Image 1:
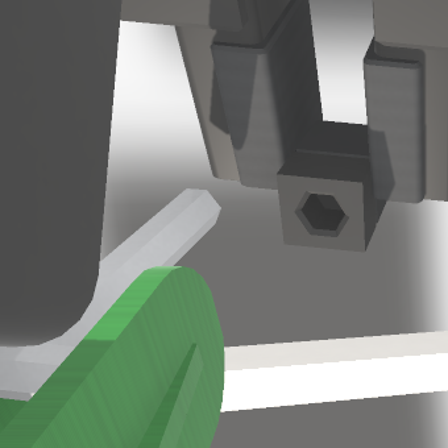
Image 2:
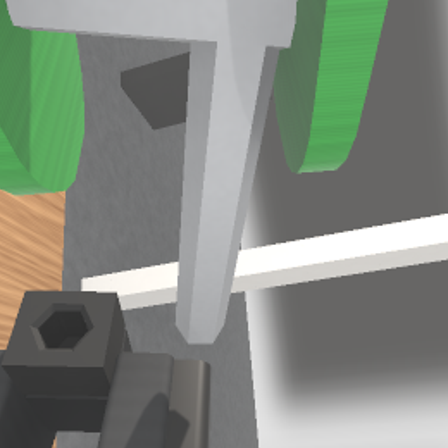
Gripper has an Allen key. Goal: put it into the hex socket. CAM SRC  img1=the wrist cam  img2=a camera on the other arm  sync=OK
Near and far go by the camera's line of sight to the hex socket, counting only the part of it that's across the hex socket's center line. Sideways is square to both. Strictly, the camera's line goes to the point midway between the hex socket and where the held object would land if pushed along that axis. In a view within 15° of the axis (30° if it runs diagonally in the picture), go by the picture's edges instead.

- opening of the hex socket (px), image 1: (321, 214)
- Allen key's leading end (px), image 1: (202, 205)
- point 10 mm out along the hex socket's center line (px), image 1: (303, 246)
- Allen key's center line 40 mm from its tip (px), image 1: (28, 365)
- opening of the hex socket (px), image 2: (62, 326)
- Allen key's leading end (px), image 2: (199, 326)
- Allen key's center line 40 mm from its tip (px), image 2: (239, 14)
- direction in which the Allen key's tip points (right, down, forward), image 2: [-0.11, 0.61, 0.79]
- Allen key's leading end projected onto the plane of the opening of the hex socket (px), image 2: (199, 327)
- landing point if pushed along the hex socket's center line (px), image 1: (203, 204)
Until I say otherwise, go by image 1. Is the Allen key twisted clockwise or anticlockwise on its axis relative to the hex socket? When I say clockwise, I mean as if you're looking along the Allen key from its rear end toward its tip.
anticlockwise
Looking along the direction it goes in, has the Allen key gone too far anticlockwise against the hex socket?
Yes
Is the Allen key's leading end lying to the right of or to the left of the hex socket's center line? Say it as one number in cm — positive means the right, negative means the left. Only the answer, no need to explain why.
-1.4
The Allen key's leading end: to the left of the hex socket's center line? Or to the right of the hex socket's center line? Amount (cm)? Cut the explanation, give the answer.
left, 1.4 cm
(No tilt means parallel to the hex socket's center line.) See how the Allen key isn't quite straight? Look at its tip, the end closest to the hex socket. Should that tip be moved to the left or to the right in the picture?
Left
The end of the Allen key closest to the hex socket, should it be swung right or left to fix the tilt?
It should be swung left.
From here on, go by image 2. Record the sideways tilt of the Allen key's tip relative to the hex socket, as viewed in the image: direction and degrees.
Left, 5°
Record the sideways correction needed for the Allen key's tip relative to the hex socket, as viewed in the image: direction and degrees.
Right, 5°
